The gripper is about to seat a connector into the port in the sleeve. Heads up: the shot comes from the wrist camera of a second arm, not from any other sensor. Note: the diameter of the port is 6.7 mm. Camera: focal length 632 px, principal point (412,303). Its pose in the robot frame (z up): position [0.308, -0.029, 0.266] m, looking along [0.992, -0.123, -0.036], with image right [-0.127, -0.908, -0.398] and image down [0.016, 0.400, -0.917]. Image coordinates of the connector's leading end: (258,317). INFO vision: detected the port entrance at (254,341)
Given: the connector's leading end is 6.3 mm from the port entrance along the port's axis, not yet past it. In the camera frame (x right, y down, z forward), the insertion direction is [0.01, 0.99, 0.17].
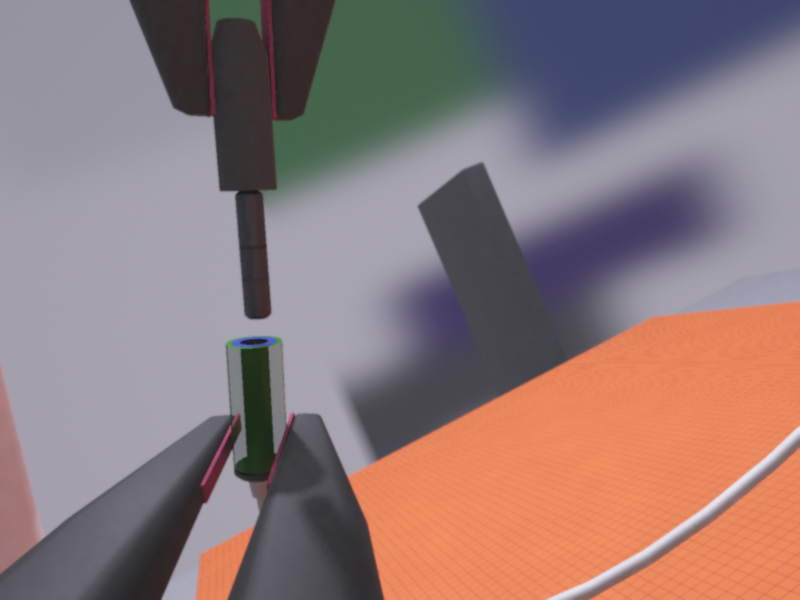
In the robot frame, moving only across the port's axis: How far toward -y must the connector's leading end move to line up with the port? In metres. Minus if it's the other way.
-0.0013
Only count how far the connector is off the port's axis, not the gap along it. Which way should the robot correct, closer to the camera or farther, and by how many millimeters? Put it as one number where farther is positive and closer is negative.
+2.2 mm
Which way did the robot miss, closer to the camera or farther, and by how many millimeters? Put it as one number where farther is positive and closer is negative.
-2.2 mm
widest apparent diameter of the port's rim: 28 px
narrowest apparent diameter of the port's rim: 6 px
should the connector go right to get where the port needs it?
no
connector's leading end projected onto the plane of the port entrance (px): (259,343)
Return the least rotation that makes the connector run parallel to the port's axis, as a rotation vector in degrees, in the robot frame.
[1, 0, 0]
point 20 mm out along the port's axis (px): (249,259)
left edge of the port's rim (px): (239,342)
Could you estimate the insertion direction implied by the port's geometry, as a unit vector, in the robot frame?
[0.18, 0.36, -0.92]
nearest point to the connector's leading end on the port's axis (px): (252,316)
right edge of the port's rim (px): (268,340)
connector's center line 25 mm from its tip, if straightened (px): (252,212)
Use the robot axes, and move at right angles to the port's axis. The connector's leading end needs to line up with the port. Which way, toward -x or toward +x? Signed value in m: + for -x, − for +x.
-0.0020
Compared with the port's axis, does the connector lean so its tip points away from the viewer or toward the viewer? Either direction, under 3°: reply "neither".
neither
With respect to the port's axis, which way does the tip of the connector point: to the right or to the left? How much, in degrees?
1° right
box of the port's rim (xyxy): [240, 338, 268, 345]
